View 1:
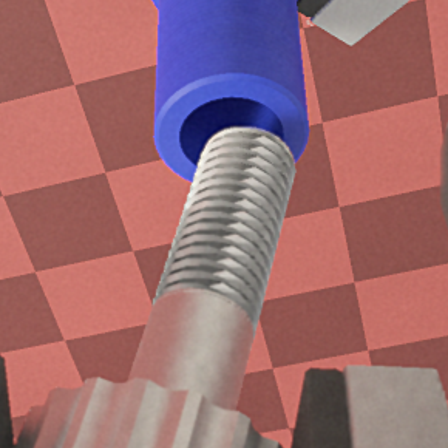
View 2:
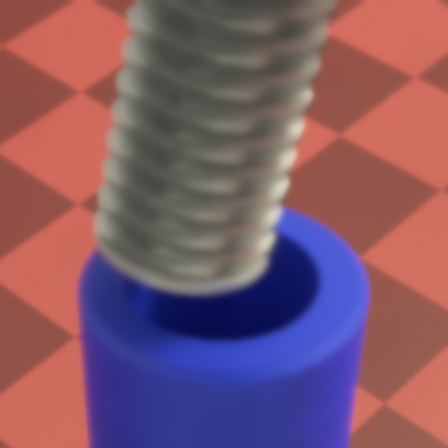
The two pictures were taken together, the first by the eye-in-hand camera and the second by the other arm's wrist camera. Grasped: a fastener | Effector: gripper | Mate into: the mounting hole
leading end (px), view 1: (249, 160)
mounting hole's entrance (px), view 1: (231, 137)
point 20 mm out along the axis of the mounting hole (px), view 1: (236, 318)
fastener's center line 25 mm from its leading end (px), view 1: (182, 391)
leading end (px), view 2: (179, 247)
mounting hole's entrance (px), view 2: (221, 278)
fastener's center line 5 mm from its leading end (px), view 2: (201, 142)
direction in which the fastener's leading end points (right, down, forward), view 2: [-0.14, 0.74, 0.66]
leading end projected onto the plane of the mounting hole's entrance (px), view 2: (179, 277)
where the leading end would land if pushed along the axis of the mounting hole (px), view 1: (248, 147)

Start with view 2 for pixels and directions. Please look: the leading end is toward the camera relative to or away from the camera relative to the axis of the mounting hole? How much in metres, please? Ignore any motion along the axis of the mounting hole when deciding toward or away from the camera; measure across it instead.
away, 0.0001 m

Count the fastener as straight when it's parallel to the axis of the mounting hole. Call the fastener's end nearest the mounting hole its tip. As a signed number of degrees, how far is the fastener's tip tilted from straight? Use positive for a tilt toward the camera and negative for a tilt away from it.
+7°

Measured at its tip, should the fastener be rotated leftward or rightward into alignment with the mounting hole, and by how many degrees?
Rightward, 11°

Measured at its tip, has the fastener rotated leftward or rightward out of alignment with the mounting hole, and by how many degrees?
Leftward, 11°

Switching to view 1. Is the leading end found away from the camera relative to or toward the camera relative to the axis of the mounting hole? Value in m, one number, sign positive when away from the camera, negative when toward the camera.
+0.0013
